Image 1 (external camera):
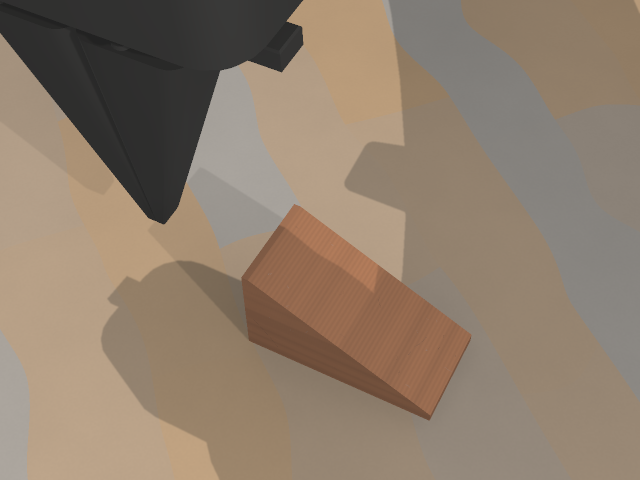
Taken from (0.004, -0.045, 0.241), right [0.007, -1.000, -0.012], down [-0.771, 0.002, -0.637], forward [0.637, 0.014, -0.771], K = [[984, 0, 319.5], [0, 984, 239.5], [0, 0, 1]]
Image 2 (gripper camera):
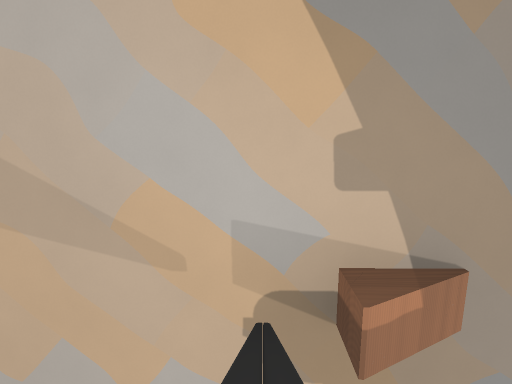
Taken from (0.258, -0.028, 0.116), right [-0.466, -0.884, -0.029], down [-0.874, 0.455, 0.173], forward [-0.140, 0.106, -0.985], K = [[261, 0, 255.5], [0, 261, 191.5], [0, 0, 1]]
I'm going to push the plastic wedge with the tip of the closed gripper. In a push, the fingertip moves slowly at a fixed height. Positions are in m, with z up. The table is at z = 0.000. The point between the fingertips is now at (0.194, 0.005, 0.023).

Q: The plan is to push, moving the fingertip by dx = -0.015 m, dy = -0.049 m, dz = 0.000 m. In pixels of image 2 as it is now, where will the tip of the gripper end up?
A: (392, 311)

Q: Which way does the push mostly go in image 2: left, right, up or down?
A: right

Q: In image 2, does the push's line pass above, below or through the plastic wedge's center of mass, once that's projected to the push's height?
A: Above it

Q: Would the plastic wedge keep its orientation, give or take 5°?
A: No.

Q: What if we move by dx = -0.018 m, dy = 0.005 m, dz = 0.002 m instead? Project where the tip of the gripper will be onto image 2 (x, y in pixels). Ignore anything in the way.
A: (273, 374)
